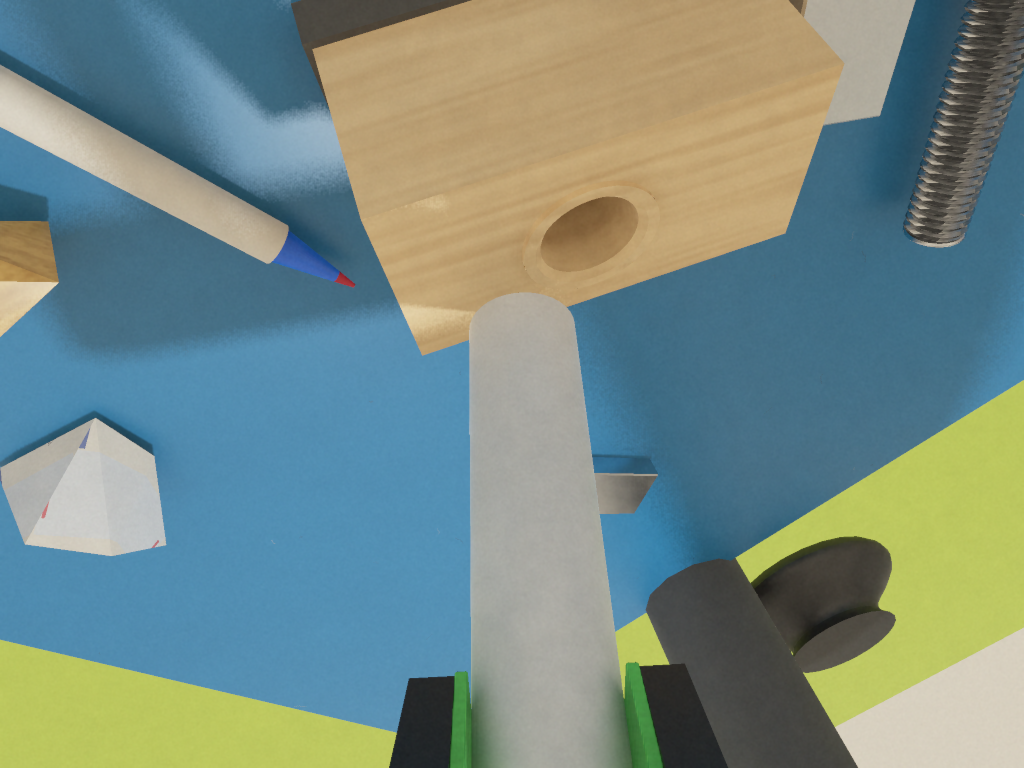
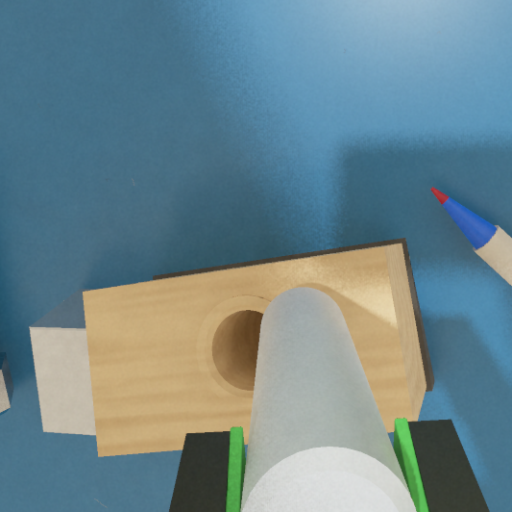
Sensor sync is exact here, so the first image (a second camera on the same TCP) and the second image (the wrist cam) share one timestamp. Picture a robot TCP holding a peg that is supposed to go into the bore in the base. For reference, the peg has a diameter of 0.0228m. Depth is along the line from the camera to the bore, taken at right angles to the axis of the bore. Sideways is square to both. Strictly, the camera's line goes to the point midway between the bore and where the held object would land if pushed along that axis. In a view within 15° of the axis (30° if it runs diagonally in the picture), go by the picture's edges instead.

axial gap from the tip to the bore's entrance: 10.5 mm
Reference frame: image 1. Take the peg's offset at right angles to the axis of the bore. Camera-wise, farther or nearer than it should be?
Farther
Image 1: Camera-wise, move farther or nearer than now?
Nearer
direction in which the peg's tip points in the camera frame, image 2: [-0.01, 0.01, 1.00]
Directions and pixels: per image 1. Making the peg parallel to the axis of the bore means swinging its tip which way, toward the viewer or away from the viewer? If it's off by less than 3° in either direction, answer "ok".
toward
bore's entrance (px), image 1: (592, 241)
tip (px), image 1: (521, 323)
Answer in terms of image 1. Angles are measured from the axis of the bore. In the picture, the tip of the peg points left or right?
right
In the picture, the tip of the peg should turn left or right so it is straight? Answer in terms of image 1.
left
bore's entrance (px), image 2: (246, 350)
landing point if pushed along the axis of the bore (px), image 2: (311, 322)
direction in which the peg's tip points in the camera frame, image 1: [-0.05, -0.79, 0.61]
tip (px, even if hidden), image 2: (302, 327)
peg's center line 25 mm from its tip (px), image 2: (306, 356)
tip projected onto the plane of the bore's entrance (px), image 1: (506, 286)
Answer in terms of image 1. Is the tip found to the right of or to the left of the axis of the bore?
left
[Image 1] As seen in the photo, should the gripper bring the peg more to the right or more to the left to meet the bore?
It should bring it more to the right.
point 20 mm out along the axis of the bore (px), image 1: (627, 312)
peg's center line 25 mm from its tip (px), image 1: (528, 417)
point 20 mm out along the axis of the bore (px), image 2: (222, 364)
